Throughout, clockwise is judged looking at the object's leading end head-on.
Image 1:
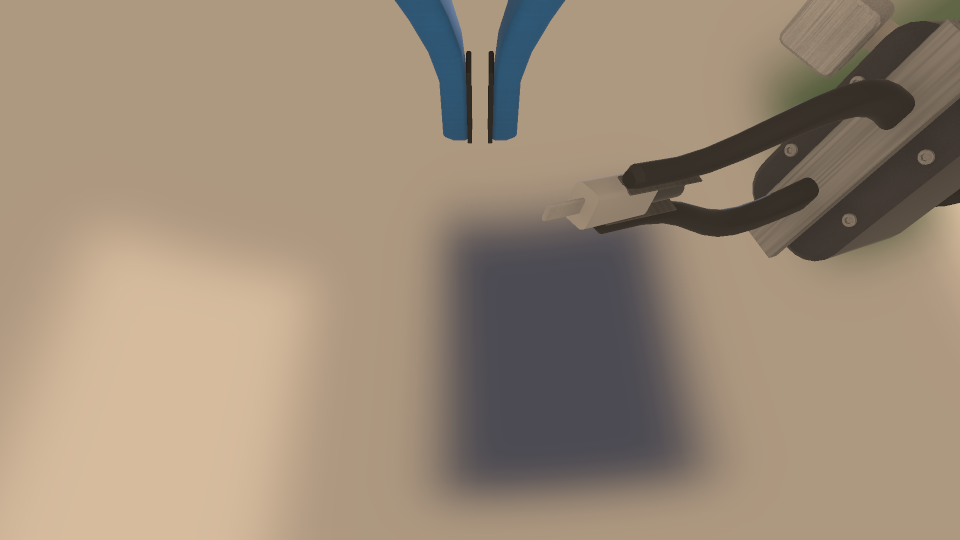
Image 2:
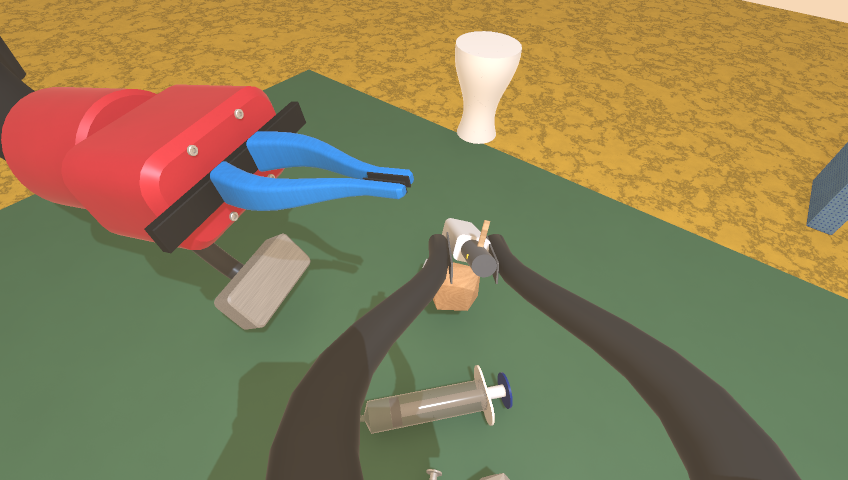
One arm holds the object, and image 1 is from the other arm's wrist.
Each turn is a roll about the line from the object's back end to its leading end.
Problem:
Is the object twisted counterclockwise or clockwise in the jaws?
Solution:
Counterclockwise

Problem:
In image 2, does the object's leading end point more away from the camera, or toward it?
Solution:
Away

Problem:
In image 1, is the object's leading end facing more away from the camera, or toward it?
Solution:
Toward
